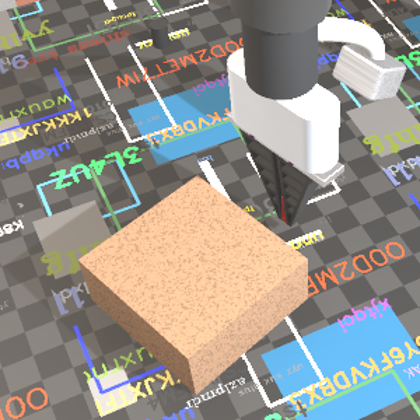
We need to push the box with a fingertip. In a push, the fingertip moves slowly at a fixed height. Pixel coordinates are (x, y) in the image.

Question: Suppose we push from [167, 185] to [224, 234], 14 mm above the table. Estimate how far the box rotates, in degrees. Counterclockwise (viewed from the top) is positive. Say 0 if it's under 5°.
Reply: -25
